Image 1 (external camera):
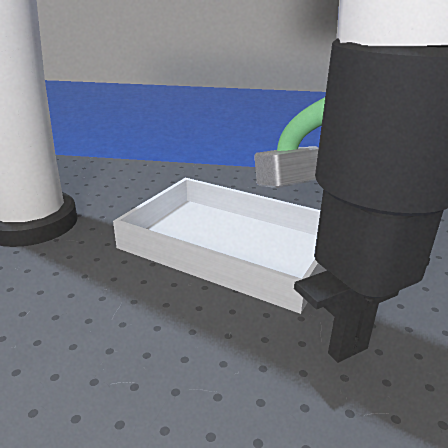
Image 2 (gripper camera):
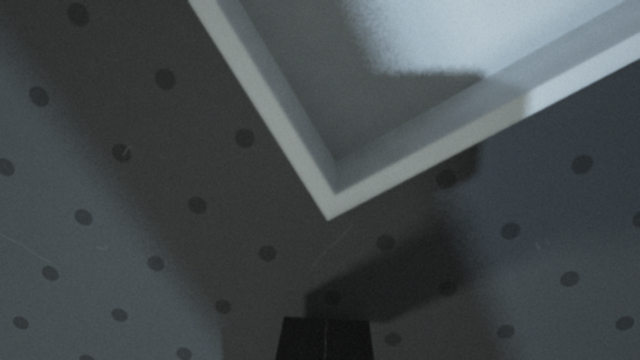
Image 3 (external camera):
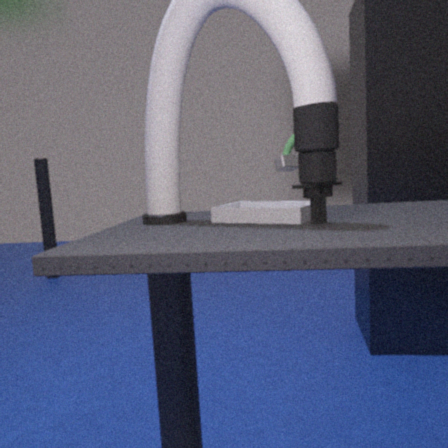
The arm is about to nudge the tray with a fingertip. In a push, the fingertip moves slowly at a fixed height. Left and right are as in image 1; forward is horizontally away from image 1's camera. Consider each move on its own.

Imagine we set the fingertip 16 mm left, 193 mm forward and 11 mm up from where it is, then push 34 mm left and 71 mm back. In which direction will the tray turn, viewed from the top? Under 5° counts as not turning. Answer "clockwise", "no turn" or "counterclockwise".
clockwise

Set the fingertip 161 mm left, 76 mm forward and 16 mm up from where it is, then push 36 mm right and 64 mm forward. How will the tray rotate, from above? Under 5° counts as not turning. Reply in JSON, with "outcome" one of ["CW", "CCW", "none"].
{"outcome": "CW"}

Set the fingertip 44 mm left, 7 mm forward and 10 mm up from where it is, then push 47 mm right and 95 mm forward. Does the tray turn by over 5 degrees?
Yes.

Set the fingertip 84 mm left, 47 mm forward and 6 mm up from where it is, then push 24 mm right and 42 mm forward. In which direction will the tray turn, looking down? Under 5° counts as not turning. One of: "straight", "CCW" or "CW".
CCW

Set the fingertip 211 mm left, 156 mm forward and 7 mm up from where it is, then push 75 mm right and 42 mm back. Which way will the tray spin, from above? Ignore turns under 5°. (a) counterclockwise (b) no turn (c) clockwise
a
